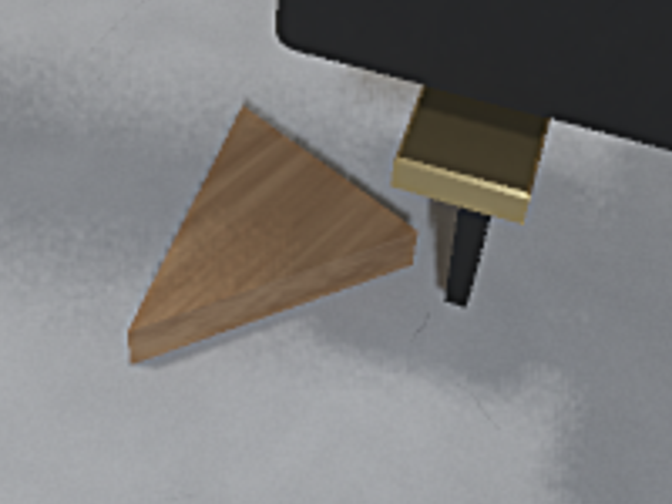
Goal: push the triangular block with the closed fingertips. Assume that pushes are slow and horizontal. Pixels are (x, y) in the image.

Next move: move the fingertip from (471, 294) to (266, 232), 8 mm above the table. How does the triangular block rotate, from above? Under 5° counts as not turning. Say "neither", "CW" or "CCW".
CCW
